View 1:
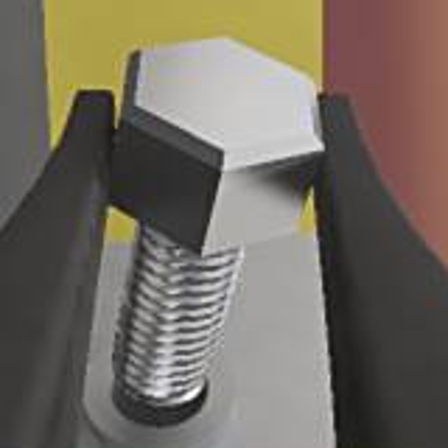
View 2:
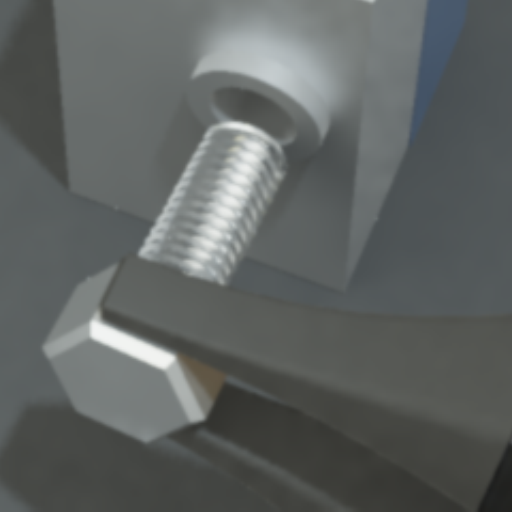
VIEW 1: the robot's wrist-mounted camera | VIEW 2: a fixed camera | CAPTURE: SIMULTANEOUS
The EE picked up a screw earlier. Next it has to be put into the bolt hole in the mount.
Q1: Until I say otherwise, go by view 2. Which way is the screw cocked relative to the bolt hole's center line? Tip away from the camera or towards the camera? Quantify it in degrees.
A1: 10° away
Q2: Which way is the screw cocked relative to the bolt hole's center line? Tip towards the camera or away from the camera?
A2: away
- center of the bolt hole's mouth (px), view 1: (159, 387)
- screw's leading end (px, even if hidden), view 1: (158, 368)
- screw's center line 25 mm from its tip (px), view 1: (184, 260)
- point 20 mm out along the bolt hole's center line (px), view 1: (156, 308)
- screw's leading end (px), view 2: (246, 152)
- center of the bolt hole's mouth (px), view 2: (253, 116)
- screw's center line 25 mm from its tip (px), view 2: (191, 254)
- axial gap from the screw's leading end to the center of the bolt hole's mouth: 7 mm
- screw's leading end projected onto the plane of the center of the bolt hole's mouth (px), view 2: (262, 119)
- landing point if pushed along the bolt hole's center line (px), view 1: (159, 395)
